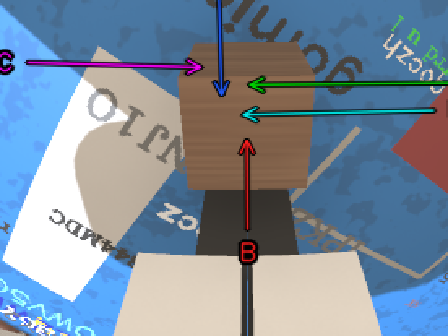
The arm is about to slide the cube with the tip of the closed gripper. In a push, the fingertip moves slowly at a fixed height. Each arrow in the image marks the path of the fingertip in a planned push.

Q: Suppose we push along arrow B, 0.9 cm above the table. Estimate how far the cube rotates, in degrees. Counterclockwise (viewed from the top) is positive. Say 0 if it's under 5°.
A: 0

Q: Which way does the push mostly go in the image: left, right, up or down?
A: up
